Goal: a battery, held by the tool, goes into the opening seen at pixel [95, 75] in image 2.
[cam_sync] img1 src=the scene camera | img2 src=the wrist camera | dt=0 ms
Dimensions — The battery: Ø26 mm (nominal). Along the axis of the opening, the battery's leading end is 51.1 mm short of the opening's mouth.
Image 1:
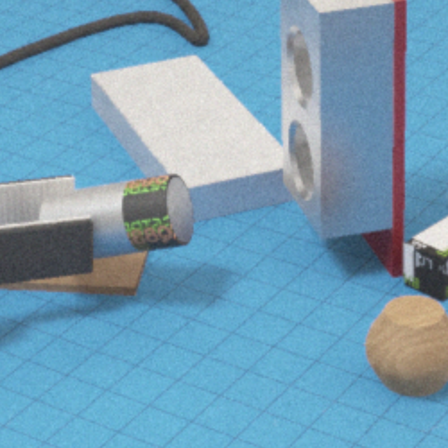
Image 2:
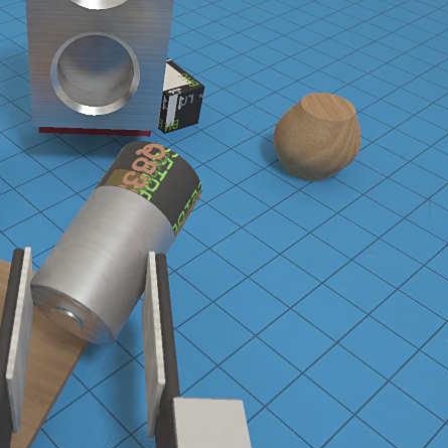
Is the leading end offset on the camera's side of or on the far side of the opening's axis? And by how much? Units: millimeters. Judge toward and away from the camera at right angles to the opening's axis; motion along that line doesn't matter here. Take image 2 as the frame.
far side, 3.6 mm

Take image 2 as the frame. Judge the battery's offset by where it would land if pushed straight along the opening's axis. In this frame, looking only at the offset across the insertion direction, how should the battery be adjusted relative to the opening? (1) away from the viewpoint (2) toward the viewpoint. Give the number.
2

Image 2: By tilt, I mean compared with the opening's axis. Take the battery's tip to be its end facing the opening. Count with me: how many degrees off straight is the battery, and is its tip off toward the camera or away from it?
15 degrees, toward the camera.

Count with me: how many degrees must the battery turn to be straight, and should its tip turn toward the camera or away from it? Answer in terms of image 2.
15 degrees, away from the camera.

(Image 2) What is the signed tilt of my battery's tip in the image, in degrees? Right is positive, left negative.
30°

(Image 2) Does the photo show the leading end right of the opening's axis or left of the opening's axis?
right

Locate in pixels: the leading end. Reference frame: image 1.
(180, 209)

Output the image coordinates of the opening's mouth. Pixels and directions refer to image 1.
(300, 159)

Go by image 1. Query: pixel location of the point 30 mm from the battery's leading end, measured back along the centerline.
(104, 221)

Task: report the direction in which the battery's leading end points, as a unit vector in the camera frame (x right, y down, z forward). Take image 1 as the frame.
[0.91, -0.18, -0.36]

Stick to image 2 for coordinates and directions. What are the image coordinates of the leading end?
(160, 174)

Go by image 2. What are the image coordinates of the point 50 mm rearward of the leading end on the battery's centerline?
(68, 316)

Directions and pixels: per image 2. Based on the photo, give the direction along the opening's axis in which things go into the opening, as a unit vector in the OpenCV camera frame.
[0.03, -0.73, 0.68]

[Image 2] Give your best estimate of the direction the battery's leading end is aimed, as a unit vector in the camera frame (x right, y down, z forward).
[0.51, -0.78, 0.37]

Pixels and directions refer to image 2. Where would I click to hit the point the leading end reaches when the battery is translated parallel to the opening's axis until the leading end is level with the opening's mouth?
(151, 82)

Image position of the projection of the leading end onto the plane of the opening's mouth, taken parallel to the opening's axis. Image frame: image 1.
(317, 188)
